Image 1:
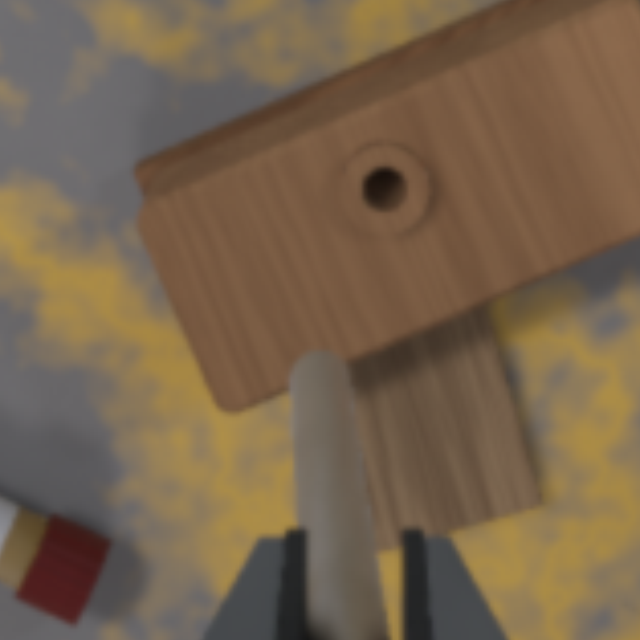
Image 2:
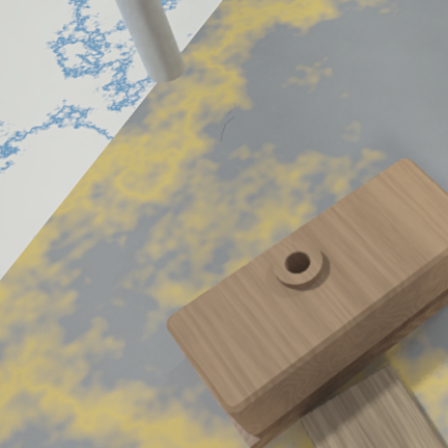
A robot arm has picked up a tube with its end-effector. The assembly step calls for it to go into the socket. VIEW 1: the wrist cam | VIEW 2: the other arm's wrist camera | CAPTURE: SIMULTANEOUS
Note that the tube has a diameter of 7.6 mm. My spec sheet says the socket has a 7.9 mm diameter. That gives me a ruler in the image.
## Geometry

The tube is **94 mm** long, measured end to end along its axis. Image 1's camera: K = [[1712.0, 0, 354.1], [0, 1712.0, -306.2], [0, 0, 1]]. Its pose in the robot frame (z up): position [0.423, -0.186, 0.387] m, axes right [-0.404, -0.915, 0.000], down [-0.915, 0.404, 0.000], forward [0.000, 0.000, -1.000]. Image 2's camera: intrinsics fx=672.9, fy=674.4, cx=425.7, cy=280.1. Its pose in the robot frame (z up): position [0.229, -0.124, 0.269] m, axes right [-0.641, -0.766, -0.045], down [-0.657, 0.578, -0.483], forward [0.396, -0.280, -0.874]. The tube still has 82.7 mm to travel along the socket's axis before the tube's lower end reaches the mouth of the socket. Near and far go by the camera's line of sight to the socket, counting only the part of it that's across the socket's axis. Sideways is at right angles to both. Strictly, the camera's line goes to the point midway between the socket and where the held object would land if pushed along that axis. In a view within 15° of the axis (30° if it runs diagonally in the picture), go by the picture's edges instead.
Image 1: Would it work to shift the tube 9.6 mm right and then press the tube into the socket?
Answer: Not yet. Tilt the tube's back end 3.1° left and 3.7° away from the camera, pivoting on its leading end. Then make that move, and guide it straight in.
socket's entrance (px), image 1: [384, 190]
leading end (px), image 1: [319, 381]
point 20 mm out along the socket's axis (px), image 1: [386, 225]
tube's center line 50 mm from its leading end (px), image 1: [337, 554]
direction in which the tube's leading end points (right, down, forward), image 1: [-0.05, 0.06, 1.00]
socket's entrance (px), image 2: [297, 262]
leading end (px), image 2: [166, 70]
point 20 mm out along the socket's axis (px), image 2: [282, 227]
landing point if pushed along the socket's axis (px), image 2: [267, 270]
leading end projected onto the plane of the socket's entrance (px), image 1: [329, 190]
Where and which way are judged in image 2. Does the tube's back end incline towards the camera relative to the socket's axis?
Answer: no
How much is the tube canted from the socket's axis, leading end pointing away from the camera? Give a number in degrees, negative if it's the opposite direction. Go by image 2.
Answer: -3.1
